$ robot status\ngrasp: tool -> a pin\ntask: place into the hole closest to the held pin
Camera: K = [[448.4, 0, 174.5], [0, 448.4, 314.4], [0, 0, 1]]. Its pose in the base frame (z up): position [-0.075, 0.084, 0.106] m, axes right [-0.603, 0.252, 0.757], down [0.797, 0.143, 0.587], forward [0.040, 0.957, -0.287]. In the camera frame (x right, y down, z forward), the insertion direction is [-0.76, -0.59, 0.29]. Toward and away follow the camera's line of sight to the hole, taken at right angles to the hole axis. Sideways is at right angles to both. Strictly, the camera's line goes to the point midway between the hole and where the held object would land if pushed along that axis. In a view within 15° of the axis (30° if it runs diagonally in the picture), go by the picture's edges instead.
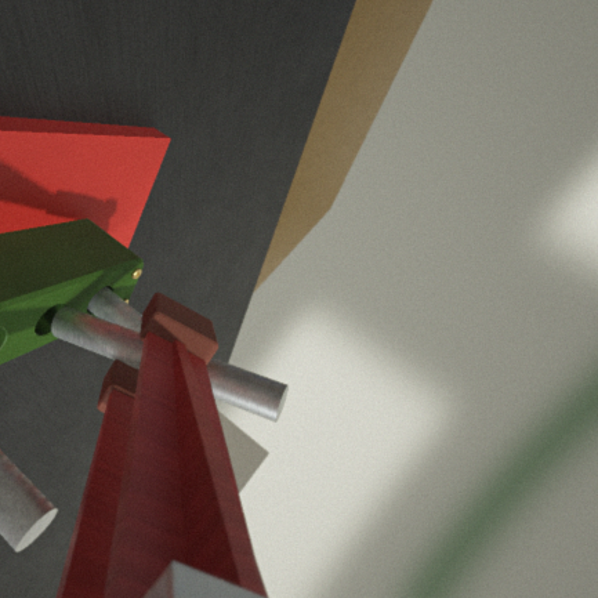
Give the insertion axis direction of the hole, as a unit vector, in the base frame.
[0.00, 0.00, -1.00]
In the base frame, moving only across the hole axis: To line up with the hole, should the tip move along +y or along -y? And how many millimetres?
3.1 mm -y
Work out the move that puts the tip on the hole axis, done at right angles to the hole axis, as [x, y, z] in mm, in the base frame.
[1.1, -3.1, 0.0]
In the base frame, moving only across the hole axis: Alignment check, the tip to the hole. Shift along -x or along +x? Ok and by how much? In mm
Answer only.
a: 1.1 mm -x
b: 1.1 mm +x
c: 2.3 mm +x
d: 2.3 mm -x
b
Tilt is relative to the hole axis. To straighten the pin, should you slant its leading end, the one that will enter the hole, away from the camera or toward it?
toward
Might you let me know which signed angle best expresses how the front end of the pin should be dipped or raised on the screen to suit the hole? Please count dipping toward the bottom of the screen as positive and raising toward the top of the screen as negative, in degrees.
-17°
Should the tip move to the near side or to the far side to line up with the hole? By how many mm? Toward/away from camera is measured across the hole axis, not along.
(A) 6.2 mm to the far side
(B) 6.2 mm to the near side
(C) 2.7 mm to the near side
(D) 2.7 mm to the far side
C
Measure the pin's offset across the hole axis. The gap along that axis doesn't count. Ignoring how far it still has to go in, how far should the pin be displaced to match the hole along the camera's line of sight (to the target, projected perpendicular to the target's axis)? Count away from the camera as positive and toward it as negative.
-2.7 mm
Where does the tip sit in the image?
(62, 322)
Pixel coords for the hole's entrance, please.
(51, 320)
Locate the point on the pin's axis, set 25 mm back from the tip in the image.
(129, 346)
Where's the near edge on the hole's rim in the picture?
(44, 313)
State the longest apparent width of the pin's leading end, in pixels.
32
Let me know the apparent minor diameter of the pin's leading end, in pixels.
19
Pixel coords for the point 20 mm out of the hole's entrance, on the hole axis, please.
(97, 360)
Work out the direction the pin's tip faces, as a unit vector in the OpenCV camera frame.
[-0.88, -0.28, 0.38]
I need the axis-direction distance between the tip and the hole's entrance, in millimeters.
1.8
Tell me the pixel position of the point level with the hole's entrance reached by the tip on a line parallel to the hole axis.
(58, 318)
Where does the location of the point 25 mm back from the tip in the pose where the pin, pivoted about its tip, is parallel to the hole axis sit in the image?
(119, 371)
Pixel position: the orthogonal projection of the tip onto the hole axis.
(55, 323)
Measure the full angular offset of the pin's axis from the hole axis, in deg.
20
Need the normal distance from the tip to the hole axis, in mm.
3.3
